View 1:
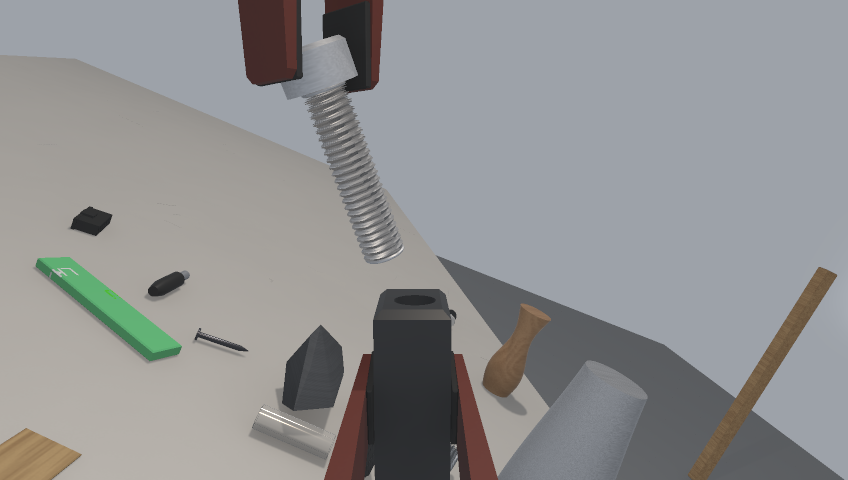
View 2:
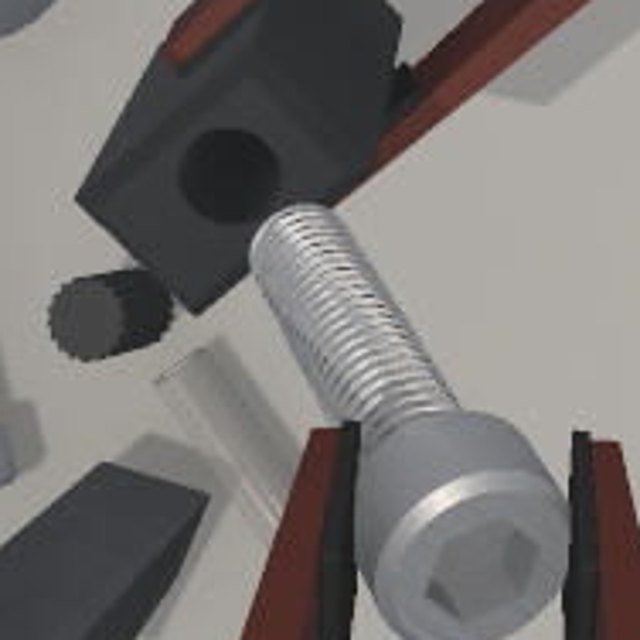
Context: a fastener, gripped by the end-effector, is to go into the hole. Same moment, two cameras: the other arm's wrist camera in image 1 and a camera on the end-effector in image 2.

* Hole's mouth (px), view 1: (414, 300)
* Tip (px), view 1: (385, 254)
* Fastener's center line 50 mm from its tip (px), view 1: (318, 76)
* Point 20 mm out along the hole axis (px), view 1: (414, 232)
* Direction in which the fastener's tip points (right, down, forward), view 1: [0.31, 0.89, 0.35]
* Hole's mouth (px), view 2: (230, 176)
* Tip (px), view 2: (299, 248)
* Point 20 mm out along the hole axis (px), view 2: (202, 249)
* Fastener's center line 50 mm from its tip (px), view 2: (452, 517)
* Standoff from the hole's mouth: 14.4 mm
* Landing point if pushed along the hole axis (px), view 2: (312, 196)
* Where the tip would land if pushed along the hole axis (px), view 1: (385, 304)
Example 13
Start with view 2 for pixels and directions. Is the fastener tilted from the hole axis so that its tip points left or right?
Left
